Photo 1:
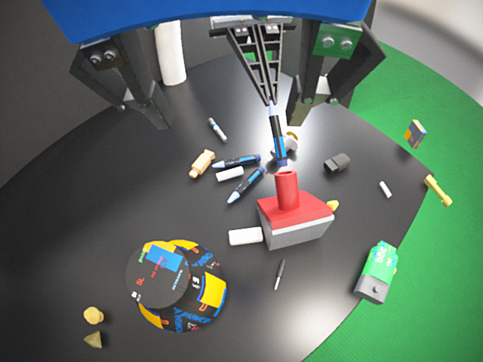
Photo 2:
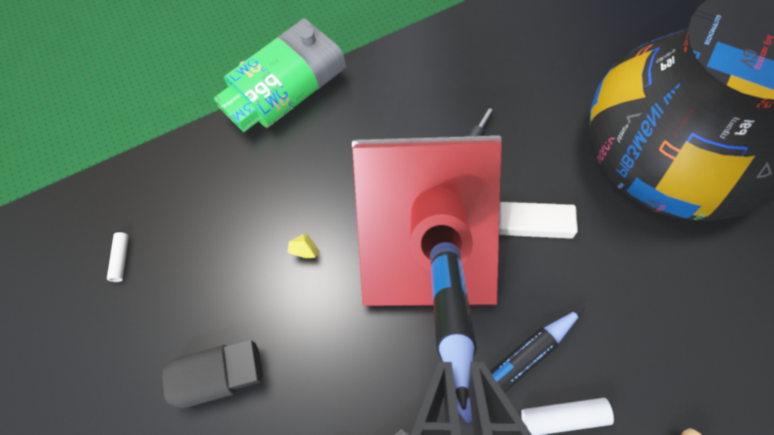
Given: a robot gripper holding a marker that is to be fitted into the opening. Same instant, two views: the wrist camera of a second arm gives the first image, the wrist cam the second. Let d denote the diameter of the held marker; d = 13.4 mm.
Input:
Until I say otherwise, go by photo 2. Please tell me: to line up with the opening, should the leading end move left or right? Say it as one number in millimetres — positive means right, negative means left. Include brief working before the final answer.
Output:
Leading end at [445, 254], opening at [441, 244]
Gap along the axis ≈ 8.1 mm
Pushed straight in, it lands at [444, 247]
Its miss has a component of 2.5 px right
Scale that way ≈ 2.18 px/mm
Offset = 2.5 / 2.18 = 1.1 mm
=> -1.1
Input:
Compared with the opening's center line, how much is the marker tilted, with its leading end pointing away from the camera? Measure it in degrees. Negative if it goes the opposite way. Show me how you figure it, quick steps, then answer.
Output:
If it were straight, the marker would be seen about 23° from end-on
It's seen about 29° from end-on
Its back end leans 29 - 23 = 6° farther from the camera, so its leading end points closer to the camera
=> -6
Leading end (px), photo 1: [282, 166]
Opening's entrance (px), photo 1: [285, 172]
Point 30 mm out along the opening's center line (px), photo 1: [282, 149]
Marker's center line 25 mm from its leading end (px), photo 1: [279, 147]
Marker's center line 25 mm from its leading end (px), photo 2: [448, 284]
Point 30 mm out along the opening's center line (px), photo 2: [444, 271]
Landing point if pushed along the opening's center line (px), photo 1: [283, 172]
